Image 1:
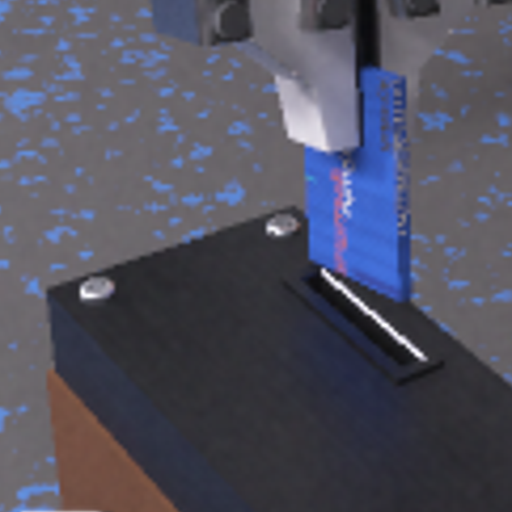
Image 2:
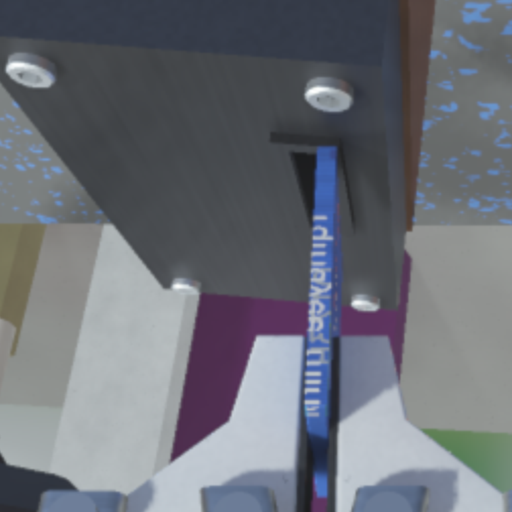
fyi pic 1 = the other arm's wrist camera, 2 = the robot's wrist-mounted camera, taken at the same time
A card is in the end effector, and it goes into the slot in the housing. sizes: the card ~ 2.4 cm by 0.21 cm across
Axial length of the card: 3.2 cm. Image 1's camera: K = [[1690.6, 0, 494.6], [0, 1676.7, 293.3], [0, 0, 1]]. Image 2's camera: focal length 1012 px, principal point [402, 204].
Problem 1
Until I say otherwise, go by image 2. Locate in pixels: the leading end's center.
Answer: [331, 208]
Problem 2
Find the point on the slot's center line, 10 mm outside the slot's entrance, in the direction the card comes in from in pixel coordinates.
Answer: [306, 269]
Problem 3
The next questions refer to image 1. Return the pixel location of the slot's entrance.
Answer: [360, 316]
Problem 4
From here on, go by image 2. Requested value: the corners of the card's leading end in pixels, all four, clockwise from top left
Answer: [317, 146], [336, 146], [342, 262], [326, 262]
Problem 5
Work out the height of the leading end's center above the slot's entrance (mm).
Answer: 3.2
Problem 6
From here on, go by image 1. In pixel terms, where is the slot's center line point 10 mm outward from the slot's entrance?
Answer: [361, 259]
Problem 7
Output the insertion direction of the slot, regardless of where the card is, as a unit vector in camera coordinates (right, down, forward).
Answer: [-0.06, 0.82, 0.58]
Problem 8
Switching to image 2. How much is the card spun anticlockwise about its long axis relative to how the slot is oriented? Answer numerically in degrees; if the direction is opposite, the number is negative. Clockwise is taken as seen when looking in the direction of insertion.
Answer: -1
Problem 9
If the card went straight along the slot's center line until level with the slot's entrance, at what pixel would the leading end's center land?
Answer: [334, 184]
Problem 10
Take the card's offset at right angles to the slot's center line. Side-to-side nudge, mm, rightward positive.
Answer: -2.0 mm
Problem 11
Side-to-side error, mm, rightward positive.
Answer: 2.0 mm
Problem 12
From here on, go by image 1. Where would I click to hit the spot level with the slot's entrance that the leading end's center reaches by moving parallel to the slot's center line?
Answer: [359, 296]
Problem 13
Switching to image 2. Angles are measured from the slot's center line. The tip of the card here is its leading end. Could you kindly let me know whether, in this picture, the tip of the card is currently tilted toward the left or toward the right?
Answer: The tip is tilted toward the left.
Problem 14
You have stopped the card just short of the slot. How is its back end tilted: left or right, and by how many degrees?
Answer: Right, 4°
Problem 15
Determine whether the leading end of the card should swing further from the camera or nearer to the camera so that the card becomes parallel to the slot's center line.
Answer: Nearer
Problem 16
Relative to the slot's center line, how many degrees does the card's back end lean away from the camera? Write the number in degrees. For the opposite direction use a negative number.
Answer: -15
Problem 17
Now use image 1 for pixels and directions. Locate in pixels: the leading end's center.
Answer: [359, 278]
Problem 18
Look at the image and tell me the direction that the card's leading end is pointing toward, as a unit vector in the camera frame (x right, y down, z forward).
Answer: [0.01, 0.94, 0.34]
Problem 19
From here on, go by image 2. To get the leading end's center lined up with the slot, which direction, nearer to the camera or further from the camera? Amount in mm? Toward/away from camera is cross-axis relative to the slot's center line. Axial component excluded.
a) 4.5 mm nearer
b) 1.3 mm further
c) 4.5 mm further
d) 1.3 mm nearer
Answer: c
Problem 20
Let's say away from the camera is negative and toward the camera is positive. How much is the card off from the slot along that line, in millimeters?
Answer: +4.5 mm
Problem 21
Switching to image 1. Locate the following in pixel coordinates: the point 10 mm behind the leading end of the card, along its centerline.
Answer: [356, 213]
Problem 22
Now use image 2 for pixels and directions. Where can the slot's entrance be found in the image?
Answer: [316, 195]
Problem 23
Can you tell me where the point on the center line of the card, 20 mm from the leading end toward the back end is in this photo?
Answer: [325, 353]
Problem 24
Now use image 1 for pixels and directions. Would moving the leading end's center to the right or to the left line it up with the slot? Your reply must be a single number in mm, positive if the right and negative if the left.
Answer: 0.2
